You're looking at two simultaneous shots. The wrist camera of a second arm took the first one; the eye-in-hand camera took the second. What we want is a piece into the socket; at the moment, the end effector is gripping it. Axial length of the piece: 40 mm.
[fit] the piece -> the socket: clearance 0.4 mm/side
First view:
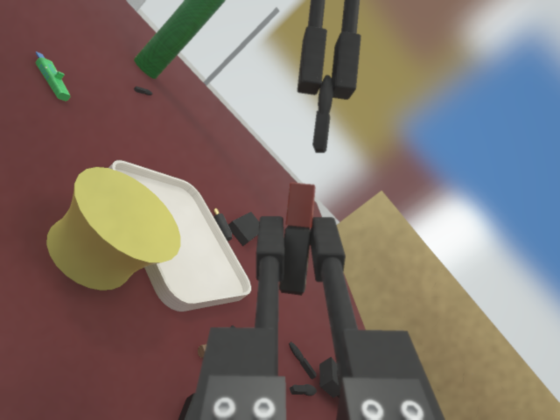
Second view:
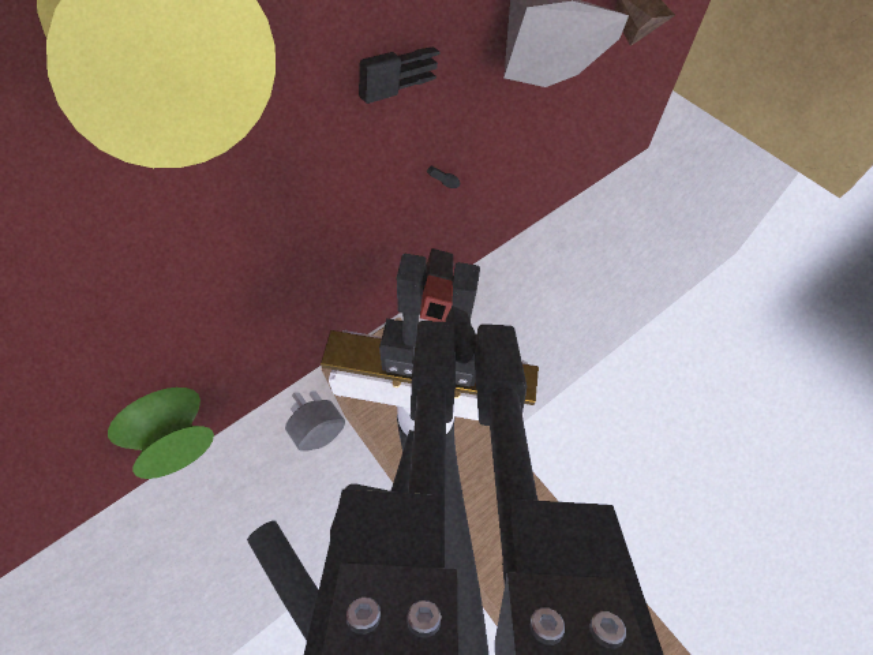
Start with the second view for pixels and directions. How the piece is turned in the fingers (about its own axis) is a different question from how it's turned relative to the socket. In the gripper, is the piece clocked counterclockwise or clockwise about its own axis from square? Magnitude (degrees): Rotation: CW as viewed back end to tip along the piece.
Clockwise, 23°
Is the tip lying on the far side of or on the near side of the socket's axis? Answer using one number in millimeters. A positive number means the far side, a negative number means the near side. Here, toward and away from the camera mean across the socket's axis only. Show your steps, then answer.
The second view: tip at (455, 314), socket at (435, 310)
The first view: tip at (319, 150), socket at (303, 184)
Let g be the gap along the axis, d the offset away from the second view's camera, and s the offset to the right in the second view
s ≈ 7.2 mm
In the second view it looks 0.9 mm out along the axis: 0.51 g + 0.86 d - 0.03 s = 0.9
In the first view it looks 15.9 mm out along the axis: 0.99 g + 0.12 d - 0.02 s = 15.9
Solving: g = 17.3 mm, d = -9.0 mm
Final answer: -9.0
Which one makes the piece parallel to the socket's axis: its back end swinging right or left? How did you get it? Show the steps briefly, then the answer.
Tip at (455, 314)
30 mm back along its center line: (463, 343)
If it were straight, that would be at (455, 367)
The difference has a component of 7.0 px right
At about 3.43 px/mm, that's 7.0 / 3.43 = 2.0 mm
Its back end leans asin(2.0 / 30) = 4° that way, so its tip points left
Final answer: Left
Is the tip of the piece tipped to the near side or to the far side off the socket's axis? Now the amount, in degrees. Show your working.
If it were straight, the piece would be seen about 31° from end-on
It's seen about 17° from end-on
Its back end leans 31 - 17 = 14° to the near side, so its tip points to the far side
Final answer: Far side, 14°
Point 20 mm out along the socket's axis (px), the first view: (307, 138)
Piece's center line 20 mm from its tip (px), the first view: (323, 113)
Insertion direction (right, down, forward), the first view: [-0.10, 0.99, -0.04]
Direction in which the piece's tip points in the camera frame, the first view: [-0.14, 0.94, -0.31]
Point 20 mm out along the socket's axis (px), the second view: (433, 340)
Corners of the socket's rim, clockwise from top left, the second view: (429, 301), (446, 306), (441, 319), (425, 315)
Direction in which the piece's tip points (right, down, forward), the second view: [-0.03, -0.30, 0.95]
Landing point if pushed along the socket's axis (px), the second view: (456, 290)
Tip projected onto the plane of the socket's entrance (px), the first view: (315, 188)
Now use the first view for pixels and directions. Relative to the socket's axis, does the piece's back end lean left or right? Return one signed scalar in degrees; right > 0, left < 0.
1
